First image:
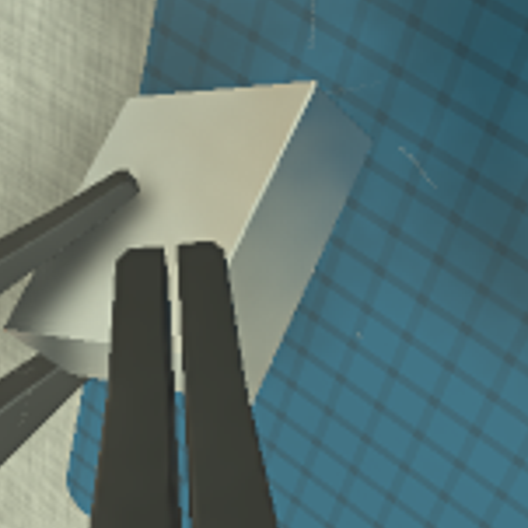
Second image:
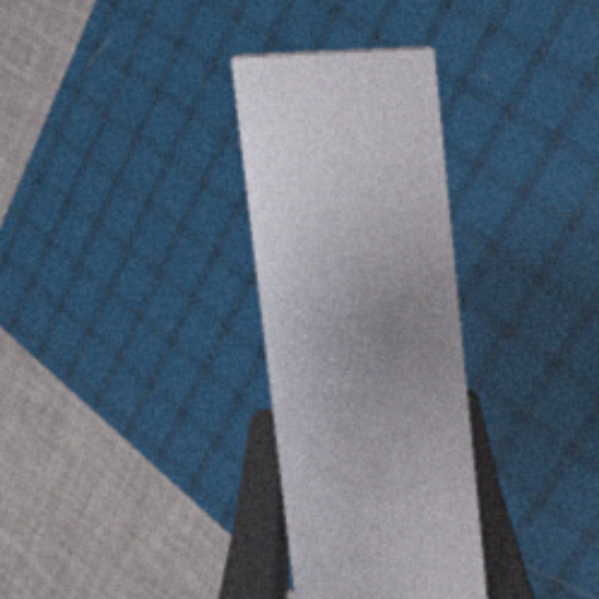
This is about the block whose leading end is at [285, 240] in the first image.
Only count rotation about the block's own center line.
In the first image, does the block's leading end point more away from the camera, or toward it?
toward
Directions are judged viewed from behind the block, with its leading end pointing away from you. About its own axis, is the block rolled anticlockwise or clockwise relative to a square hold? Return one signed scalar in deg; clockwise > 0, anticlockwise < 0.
7
